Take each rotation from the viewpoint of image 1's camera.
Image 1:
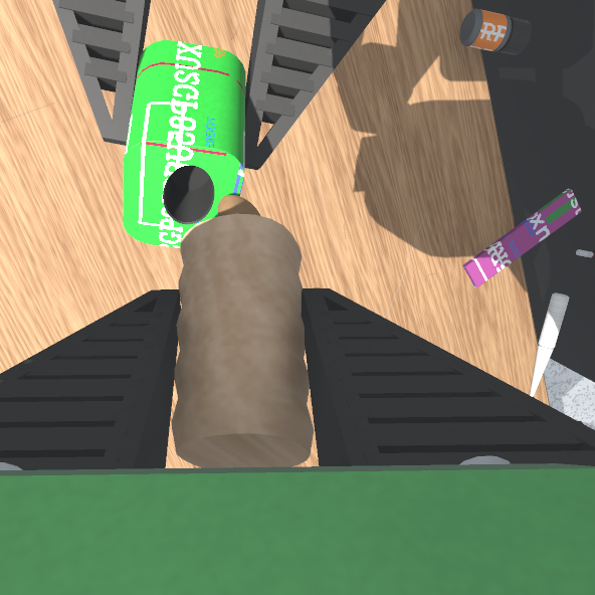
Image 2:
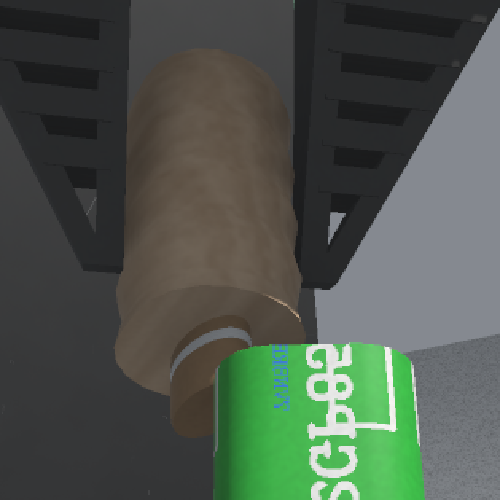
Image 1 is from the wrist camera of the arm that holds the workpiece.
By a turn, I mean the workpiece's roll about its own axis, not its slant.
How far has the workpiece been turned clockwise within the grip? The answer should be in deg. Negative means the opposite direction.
-22.2

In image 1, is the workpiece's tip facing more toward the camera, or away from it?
Away
